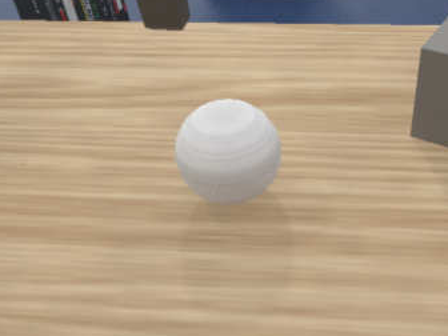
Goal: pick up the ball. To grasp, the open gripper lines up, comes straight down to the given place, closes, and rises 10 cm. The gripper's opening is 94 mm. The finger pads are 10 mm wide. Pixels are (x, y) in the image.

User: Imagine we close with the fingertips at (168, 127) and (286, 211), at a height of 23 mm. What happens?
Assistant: It's held firmly, and lifts cleanly.
